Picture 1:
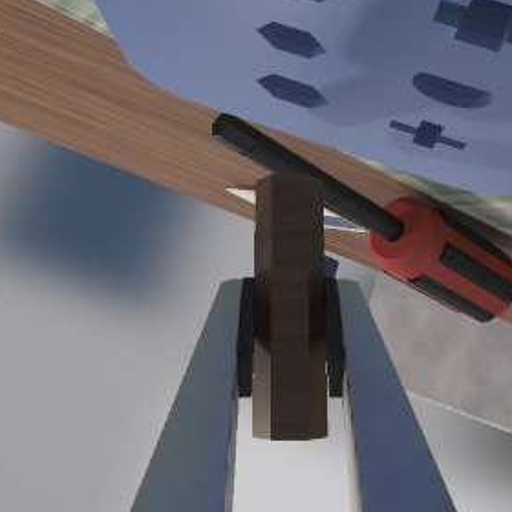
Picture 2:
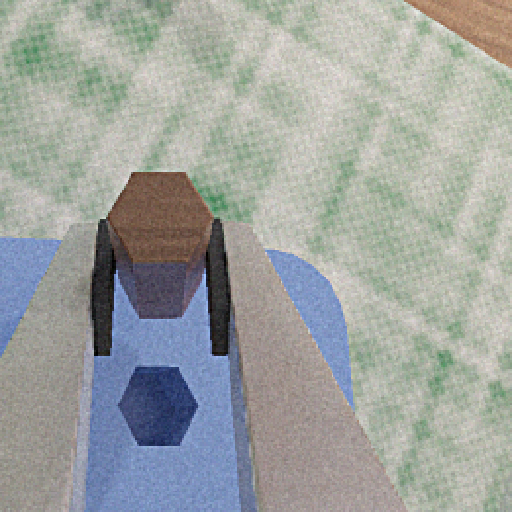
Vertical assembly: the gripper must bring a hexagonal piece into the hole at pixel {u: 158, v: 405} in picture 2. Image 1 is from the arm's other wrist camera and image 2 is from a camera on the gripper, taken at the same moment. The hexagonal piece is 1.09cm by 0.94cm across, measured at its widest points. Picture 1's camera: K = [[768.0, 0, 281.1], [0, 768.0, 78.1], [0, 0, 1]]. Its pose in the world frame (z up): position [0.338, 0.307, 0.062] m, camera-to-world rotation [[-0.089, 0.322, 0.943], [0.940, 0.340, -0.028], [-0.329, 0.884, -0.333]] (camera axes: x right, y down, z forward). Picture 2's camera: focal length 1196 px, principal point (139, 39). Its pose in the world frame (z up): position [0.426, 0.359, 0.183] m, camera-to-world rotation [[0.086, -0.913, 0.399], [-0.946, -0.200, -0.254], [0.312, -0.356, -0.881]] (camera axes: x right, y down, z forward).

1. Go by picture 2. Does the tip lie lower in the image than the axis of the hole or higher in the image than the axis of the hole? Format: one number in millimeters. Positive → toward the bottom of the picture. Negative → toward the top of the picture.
-14.7

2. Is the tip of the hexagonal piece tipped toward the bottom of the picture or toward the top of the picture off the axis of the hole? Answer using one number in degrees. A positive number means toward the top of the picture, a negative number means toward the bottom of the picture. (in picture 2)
-6.7

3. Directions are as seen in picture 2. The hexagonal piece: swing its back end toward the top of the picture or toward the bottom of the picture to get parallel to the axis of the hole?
Down

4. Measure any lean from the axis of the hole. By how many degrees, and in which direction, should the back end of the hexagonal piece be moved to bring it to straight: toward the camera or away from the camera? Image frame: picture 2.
18.1°, away from the camera

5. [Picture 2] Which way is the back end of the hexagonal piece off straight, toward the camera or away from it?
Toward the camera, by 18.1°.
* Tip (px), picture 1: (289, 180)
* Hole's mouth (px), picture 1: (292, 92)
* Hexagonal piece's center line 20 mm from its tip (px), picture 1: (289, 310)
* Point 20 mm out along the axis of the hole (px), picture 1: (245, 220)
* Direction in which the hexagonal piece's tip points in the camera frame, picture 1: [0.00, -0.93, 0.36]
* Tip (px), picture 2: (160, 281)
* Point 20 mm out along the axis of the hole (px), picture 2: (213, 391)
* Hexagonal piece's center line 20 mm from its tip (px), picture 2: (160, 251)
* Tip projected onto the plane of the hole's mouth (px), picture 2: (137, 293)
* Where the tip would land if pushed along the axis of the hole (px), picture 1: (307, 127)

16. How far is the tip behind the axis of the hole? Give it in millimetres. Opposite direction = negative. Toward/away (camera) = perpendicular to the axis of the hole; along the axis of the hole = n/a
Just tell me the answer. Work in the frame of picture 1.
14.4
